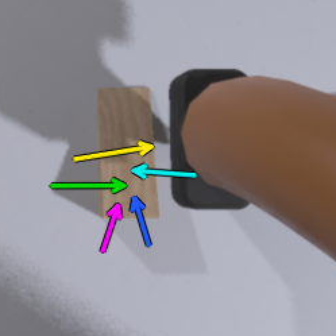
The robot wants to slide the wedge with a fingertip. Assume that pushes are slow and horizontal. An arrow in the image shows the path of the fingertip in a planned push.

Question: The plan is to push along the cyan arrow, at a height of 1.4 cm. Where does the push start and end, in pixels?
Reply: From (194, 175) to (134, 170)

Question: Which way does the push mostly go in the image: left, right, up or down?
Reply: left

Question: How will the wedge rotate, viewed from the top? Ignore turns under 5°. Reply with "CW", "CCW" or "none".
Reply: none
